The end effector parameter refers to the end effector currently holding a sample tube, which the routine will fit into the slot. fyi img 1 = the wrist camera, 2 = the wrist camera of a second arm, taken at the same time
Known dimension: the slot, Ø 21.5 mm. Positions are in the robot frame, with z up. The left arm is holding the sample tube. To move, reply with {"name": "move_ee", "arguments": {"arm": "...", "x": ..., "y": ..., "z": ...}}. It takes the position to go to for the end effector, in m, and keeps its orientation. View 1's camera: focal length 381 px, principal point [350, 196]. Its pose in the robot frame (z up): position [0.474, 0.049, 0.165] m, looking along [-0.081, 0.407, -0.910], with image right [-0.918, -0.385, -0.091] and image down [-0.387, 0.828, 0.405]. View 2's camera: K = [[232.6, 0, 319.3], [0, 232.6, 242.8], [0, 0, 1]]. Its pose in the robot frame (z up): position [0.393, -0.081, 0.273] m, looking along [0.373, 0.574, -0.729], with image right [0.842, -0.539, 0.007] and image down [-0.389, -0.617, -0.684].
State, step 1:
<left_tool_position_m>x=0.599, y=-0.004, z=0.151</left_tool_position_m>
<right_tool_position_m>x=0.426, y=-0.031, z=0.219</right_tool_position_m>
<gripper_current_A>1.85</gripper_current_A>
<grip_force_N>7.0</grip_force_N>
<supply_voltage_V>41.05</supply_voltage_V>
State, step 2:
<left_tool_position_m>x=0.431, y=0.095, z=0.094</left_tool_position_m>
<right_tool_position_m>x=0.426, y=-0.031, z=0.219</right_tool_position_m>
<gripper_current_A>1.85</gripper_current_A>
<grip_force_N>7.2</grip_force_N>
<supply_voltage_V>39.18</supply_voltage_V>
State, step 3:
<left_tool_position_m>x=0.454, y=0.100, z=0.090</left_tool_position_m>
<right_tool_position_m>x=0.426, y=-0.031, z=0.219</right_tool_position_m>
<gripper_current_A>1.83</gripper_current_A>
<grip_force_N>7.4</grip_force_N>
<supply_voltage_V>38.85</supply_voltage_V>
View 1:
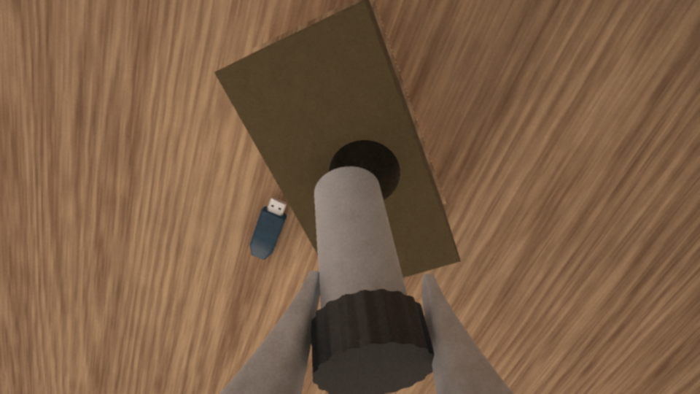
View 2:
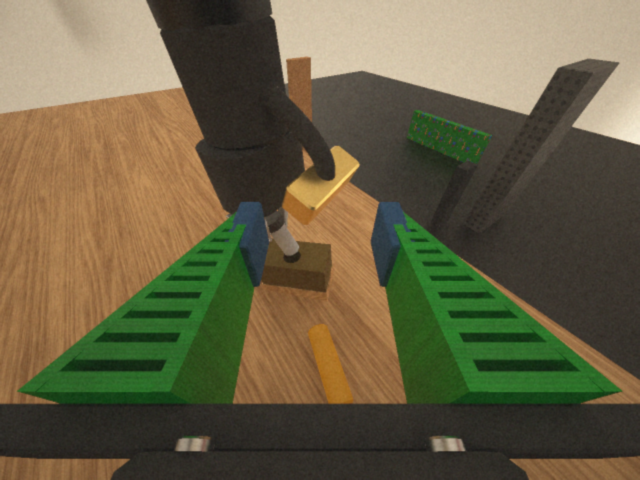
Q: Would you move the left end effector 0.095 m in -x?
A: {"name": "move_ee", "arguments": {"arm": "left", "x": 0.359, "y": 0.100, "z": 0.090}}
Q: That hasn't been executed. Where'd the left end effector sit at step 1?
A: x=0.599, y=-0.004, z=0.151
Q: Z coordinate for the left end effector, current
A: 0.090
